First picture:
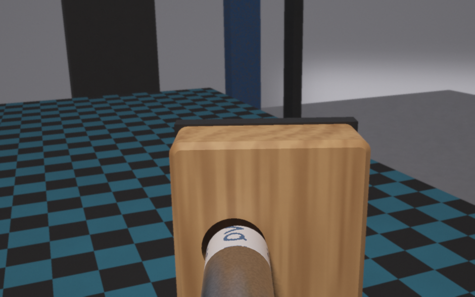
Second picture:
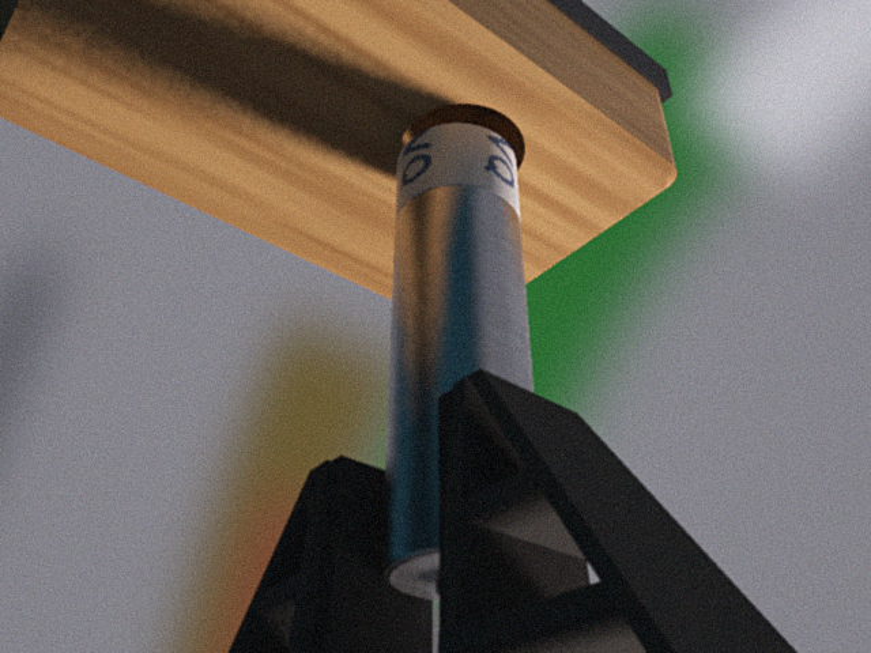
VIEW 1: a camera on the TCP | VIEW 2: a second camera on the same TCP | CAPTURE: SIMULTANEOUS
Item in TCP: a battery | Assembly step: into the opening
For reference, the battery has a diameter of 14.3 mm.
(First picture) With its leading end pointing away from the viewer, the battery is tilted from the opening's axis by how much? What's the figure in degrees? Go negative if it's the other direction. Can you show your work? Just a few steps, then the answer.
If it were straight, the battery would be seen about 28° from end-on
It's seen about 28° from end-on
Its back end leans 28 - 28 = 0°
=> 0

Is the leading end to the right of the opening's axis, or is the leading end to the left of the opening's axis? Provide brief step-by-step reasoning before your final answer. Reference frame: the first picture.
Leading end at (237, 253), opening at (233, 248)
Gap along the axis ≈ 2.0 mm
Pushed straight in, it lands at (237, 249)
Its miss has a component of 3.5 px to the right
Scale that way ≈ 4.29 px/mm
Offset = 3.5 / 4.29 = 0.8 mm
=> right
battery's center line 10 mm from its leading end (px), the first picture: (237, 276)
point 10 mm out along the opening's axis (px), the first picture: (233, 270)
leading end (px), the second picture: (456, 166)
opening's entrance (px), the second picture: (462, 152)
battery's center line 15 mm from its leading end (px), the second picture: (458, 263)
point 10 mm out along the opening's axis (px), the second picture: (464, 214)
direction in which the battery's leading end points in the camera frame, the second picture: [0.00, -0.82, 0.57]
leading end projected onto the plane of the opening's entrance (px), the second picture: (456, 155)
